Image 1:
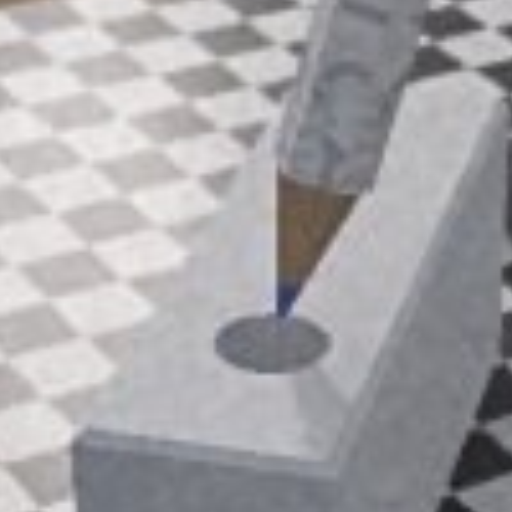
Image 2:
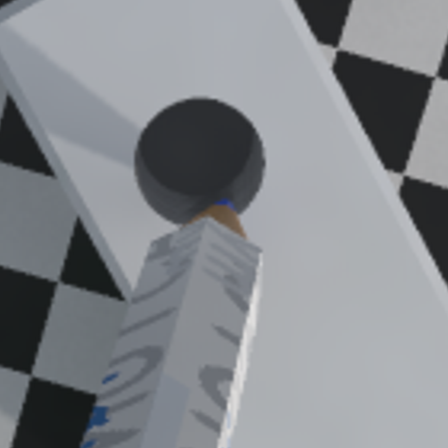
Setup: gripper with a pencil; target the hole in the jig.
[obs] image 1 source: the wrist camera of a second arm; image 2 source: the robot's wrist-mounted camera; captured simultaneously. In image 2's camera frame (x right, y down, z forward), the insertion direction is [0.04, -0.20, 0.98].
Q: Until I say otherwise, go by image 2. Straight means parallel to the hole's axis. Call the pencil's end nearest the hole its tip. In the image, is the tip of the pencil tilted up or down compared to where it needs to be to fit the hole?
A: up
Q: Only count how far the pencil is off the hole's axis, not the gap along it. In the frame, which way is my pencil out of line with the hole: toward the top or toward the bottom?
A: bottom
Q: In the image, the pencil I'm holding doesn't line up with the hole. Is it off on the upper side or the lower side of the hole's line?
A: lower
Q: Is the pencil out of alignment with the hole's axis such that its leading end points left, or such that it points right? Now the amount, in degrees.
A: Right, 7 degrees
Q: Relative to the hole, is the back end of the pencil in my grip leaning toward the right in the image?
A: No
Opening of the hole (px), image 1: [271, 342]
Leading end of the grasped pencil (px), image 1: [280, 315]
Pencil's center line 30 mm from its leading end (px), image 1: [366, 22]
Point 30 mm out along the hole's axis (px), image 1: [265, 50]
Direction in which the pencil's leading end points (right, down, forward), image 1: [-0.29, 0.83, 0.47]
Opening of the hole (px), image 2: [199, 163]
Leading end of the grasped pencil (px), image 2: [224, 204]
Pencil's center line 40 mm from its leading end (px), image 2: [165, 420]
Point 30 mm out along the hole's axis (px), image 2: [205, 200]
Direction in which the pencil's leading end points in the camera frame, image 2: [0.17, -0.46, 0.87]
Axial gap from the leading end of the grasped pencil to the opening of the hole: 0.7 mm
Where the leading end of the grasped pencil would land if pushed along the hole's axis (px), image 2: [224, 203]
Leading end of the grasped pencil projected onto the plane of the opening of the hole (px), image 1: [280, 321]
